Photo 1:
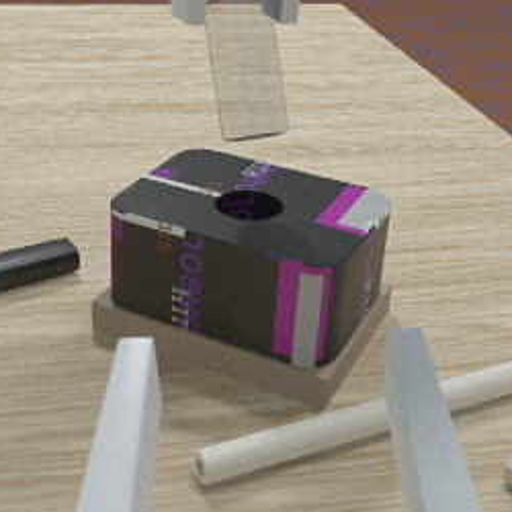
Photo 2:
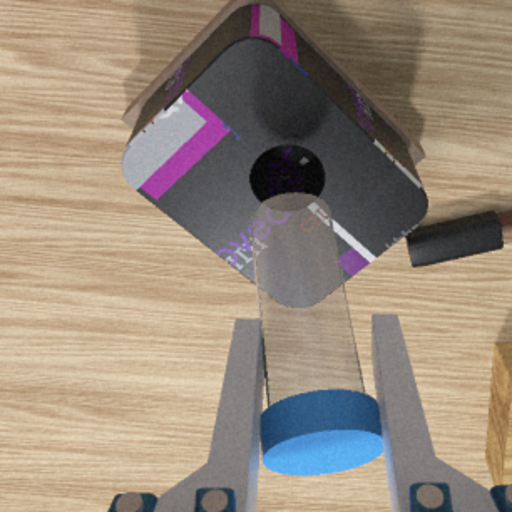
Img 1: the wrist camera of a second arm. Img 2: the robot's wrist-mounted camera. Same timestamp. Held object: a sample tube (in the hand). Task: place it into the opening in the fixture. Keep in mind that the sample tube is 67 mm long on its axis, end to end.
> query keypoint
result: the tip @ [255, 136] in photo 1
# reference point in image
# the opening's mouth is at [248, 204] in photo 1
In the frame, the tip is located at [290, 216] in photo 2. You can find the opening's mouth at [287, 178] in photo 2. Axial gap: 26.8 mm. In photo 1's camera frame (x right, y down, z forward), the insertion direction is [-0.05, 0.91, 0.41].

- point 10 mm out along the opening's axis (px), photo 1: [250, 179]
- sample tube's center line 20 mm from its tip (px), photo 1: [247, 77]
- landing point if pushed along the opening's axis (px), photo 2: [287, 172]
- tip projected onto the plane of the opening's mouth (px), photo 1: [251, 207]
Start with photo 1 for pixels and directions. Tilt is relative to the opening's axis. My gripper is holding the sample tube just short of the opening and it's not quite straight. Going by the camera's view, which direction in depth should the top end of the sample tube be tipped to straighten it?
Toward the camera
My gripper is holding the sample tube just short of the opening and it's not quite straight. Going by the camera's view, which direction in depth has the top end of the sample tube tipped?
Away from the camera
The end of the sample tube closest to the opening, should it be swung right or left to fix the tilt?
It should be swung left.
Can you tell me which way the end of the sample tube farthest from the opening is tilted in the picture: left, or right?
Left
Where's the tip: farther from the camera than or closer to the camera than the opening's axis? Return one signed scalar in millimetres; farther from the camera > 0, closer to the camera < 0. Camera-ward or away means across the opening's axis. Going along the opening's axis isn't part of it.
-2.1
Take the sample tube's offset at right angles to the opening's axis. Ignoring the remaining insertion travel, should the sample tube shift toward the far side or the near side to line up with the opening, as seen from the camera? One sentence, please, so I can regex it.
It should shift toward the far side.
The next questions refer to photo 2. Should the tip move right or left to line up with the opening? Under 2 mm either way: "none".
none
